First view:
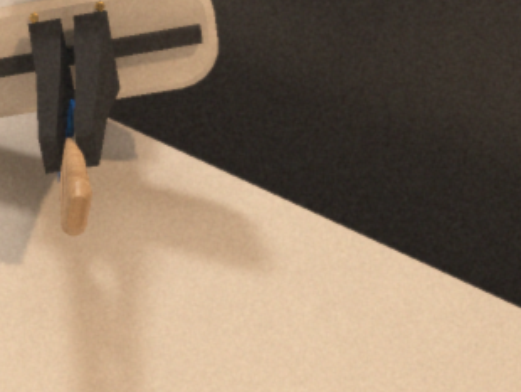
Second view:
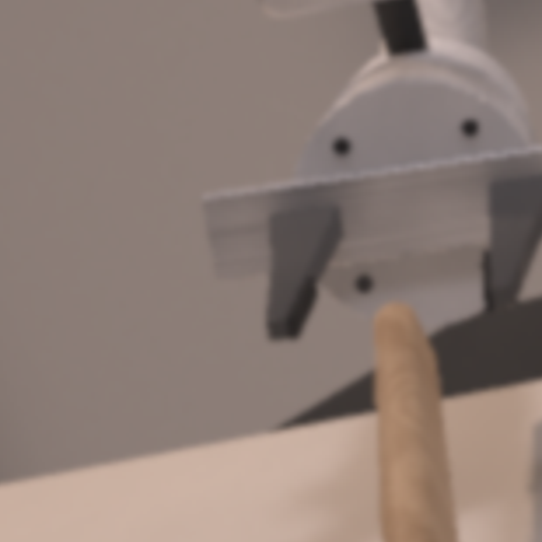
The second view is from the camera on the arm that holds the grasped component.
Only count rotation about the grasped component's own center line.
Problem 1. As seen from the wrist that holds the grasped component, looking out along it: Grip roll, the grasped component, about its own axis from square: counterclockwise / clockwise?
counterclockwise
